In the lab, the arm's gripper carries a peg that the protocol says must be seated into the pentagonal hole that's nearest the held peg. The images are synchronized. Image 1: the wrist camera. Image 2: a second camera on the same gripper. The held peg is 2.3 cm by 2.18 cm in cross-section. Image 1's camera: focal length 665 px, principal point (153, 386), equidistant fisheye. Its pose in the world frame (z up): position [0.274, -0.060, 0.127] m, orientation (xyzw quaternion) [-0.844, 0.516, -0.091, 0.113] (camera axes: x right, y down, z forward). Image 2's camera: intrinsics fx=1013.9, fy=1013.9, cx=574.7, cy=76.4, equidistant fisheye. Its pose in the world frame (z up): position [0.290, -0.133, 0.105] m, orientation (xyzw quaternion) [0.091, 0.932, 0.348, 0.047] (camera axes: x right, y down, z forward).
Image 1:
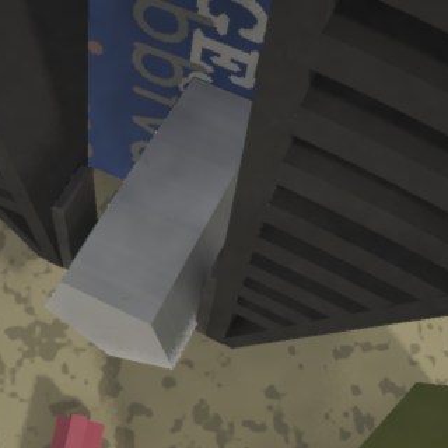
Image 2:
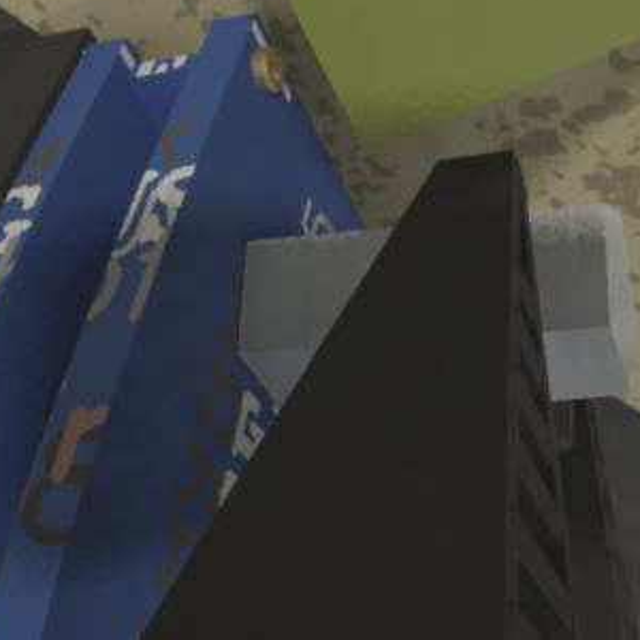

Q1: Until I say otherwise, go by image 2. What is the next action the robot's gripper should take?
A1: It's lined up and straight, so push it straight in.
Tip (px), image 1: (224, 128)
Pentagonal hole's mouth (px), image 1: (224, 127)
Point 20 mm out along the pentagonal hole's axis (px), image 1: (176, 208)
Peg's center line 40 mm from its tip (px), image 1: (119, 307)
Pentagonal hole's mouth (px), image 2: (277, 320)
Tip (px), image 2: (278, 320)
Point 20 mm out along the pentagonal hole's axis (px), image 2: (424, 310)
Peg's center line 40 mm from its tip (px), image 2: (587, 295)
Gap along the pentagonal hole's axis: 0.2 mm
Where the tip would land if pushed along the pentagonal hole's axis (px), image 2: (277, 320)
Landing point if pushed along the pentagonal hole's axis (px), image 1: (225, 127)

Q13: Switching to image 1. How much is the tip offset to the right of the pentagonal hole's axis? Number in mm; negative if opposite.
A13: 0.0

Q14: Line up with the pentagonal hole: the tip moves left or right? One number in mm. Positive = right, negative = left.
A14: 0.0
